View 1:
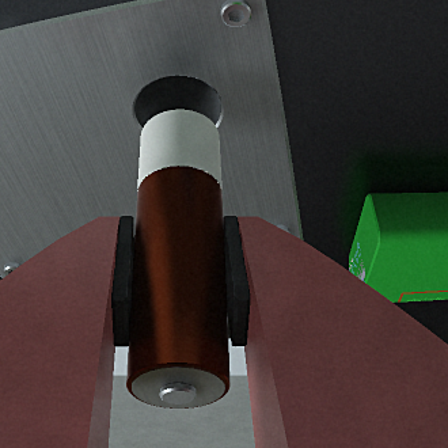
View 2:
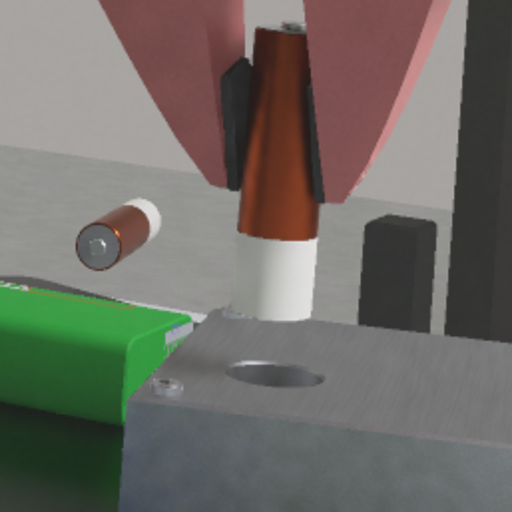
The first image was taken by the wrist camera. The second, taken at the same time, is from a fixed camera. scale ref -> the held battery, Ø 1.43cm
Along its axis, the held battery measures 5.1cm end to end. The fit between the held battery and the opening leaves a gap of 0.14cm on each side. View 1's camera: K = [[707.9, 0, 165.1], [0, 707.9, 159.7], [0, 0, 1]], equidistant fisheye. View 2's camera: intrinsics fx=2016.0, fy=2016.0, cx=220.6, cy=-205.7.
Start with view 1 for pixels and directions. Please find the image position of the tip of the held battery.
(180, 137)

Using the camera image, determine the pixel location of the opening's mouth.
(177, 111)

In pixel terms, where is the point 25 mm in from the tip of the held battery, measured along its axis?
(179, 246)

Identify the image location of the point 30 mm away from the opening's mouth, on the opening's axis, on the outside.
(179, 229)

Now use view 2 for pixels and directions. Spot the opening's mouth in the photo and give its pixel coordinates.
(274, 374)

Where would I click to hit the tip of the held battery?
(270, 313)

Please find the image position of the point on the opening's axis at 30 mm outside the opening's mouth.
(287, 204)

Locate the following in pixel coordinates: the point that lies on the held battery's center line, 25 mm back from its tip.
(282, 171)

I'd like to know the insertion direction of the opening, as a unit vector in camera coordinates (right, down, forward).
[-0.08, 1.00, -0.04]

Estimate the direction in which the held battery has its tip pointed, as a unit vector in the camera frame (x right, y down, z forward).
[-0.09, 1.00, -0.03]

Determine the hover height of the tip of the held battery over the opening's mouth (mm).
11.3

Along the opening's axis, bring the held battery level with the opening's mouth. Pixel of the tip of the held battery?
(265, 377)

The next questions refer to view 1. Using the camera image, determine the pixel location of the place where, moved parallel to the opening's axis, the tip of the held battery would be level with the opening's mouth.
(179, 97)

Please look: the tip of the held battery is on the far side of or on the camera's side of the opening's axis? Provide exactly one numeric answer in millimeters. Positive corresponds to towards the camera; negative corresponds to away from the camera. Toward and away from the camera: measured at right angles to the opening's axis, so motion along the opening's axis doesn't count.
+3.5

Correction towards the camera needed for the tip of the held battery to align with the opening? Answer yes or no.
No

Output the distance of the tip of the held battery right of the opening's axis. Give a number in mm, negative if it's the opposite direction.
+0.3

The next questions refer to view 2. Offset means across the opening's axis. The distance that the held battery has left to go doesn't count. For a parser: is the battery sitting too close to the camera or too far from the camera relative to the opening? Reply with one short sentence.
It is too close to the camera.

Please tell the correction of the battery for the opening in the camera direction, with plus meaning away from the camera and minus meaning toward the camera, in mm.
+3.2 mm
